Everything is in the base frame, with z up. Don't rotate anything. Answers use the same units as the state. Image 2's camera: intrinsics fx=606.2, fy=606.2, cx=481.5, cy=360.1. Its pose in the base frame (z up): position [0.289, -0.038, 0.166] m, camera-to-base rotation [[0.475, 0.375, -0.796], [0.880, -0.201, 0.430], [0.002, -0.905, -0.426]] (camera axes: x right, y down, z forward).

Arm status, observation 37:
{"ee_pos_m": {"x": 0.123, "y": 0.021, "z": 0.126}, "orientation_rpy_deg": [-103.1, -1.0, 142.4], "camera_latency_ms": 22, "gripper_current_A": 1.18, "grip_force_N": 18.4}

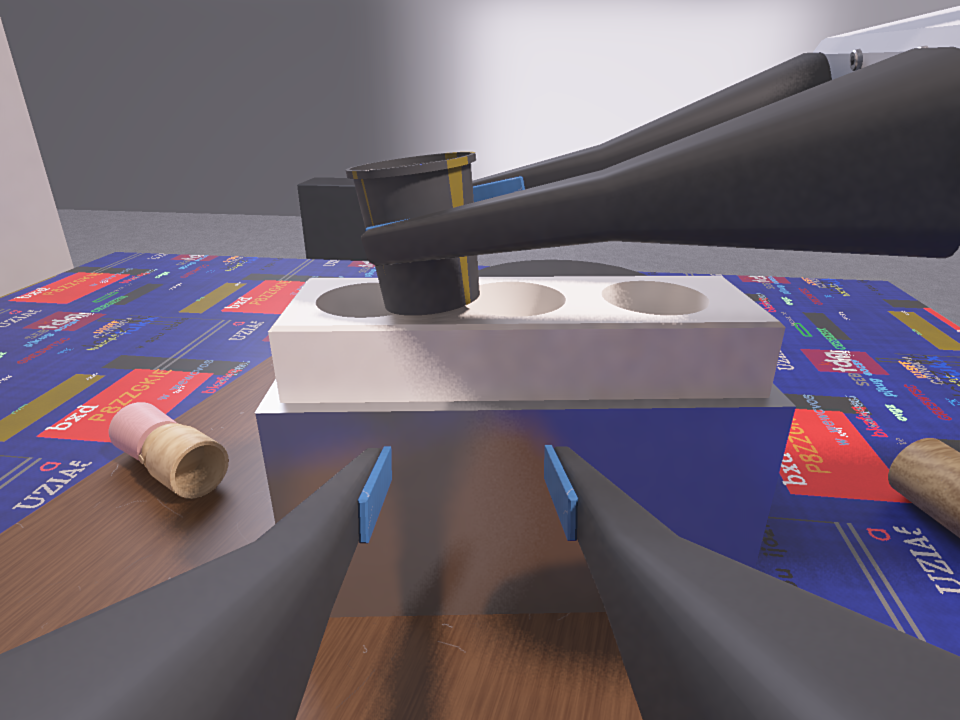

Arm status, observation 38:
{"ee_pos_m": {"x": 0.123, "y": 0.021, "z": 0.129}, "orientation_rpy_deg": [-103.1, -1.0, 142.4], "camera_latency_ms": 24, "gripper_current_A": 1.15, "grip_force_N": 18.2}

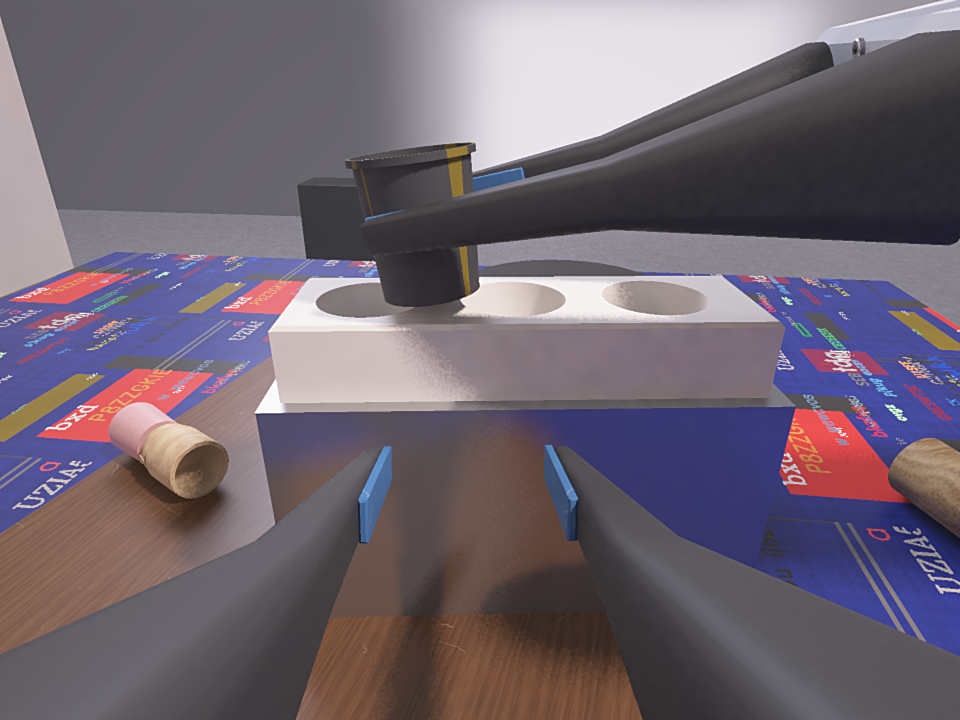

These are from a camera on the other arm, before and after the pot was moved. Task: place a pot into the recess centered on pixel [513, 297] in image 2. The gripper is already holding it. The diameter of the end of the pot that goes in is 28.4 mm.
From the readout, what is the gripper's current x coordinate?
0.123 m
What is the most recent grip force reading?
18.2 N
